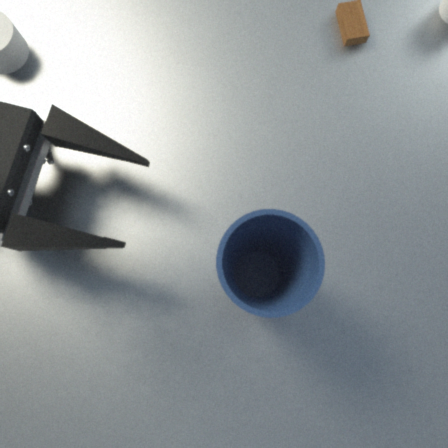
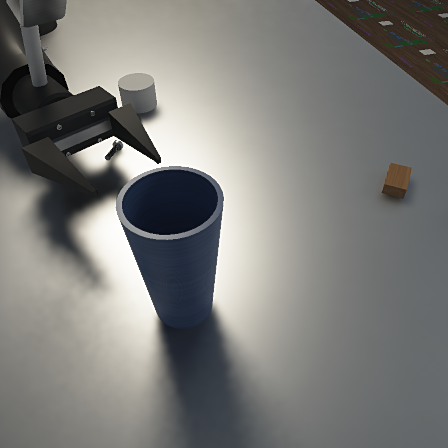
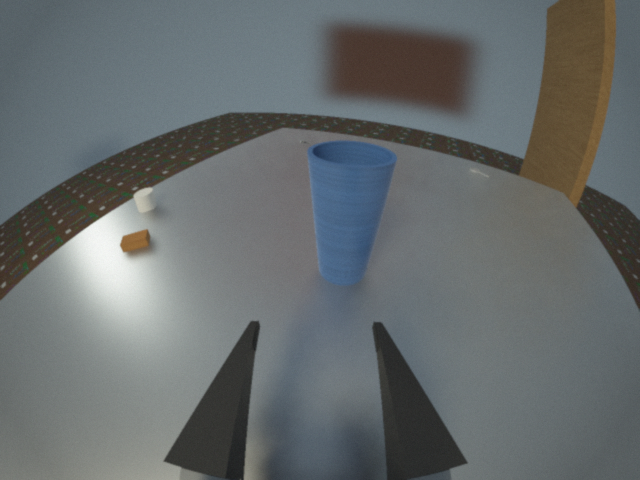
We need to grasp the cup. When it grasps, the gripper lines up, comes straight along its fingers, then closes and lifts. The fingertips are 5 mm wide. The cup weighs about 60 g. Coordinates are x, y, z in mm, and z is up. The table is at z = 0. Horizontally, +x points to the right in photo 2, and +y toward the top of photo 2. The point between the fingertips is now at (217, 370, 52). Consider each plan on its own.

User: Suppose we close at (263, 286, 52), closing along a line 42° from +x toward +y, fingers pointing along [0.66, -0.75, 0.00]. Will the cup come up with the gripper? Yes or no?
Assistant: Yes

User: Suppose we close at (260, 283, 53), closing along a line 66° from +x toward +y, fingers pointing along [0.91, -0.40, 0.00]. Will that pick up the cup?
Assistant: Yes.

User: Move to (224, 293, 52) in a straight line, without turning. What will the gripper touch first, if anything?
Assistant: Nothing

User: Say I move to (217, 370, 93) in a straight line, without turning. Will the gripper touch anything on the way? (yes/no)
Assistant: no
